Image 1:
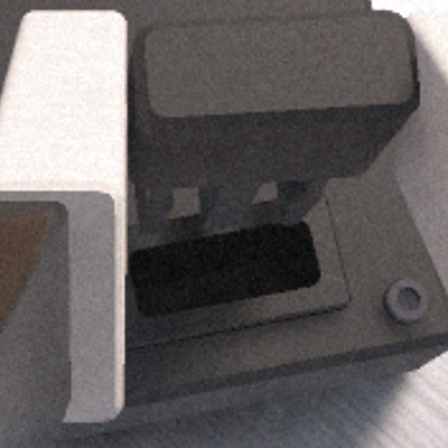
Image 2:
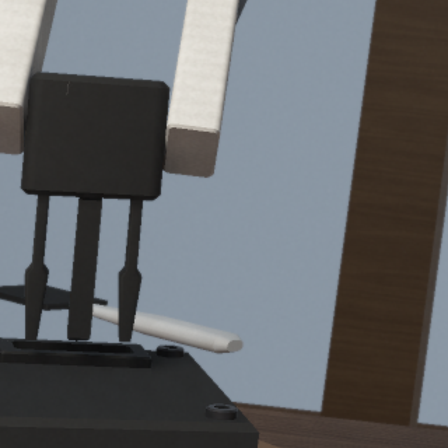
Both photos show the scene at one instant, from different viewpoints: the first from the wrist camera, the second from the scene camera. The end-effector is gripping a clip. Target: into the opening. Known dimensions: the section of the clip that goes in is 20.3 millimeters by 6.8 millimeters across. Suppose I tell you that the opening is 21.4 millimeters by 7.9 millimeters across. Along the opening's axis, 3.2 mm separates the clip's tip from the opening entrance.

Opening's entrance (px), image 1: (224, 267)
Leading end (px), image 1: (216, 200)
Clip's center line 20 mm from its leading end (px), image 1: (237, 154)
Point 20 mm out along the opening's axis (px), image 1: (238, 231)
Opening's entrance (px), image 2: (73, 347)
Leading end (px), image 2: (78, 337)
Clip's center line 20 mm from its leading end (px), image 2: (87, 229)
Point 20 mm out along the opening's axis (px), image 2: (88, 241)
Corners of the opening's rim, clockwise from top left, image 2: (11, 340), (129, 346), (135, 354), (14, 348)
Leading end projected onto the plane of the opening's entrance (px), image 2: (76, 354)
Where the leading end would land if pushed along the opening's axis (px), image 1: (214, 206)
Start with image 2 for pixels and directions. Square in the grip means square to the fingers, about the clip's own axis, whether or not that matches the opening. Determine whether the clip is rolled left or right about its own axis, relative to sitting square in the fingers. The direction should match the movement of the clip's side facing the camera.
Right
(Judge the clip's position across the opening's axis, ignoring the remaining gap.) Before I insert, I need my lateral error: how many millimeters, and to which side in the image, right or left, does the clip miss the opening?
1 mm, right
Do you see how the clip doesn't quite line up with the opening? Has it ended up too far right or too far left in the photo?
It's ended up too far right.
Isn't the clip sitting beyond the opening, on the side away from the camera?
No
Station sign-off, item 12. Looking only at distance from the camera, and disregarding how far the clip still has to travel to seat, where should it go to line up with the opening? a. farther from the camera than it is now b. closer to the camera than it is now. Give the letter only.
a
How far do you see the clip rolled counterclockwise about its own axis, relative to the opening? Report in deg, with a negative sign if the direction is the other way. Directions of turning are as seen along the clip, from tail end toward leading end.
-6.2
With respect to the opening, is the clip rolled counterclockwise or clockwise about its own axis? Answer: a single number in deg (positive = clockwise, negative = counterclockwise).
+6.2
